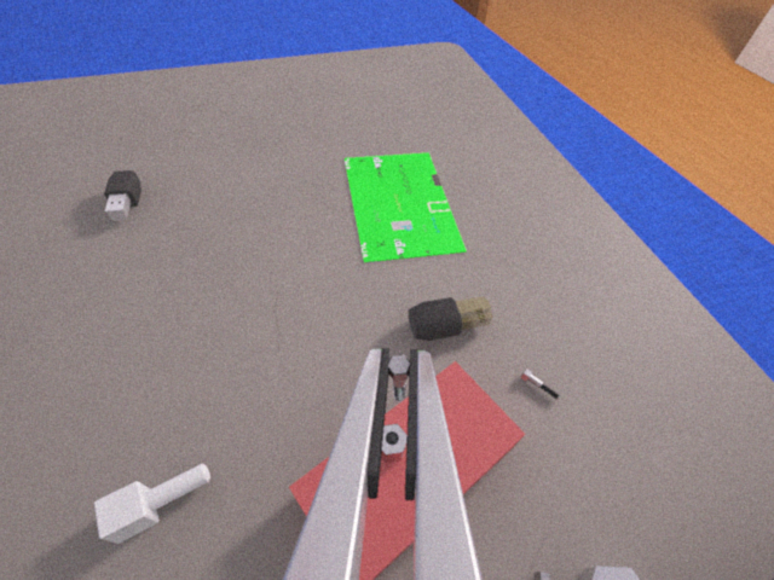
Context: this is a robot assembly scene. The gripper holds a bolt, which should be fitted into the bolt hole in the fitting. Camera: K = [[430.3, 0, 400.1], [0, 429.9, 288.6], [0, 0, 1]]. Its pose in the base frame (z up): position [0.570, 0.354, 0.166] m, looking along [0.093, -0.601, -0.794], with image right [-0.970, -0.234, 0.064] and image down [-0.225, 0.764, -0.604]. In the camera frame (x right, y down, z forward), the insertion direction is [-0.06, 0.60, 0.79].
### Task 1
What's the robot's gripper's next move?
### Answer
Tilt the bolt's tail end 4.0 degrees right, pivoting on its lower end. Shift the bolt 3.3 mm to the far side. Then push it straight in.
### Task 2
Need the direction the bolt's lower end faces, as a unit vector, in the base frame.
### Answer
[-0.07, -0.02, -1.00]
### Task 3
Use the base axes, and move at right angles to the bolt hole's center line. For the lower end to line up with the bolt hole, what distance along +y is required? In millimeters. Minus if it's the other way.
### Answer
-3.3
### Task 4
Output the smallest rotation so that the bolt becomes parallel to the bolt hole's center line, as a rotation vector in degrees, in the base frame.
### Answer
[1, -4, 0]
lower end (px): (399, 396)
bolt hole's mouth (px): (392, 438)
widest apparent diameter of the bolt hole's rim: 14 px
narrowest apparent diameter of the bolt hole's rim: 14 px
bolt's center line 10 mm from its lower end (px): (399, 378)
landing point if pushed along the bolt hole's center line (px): (391, 448)
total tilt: 4.1 degrees
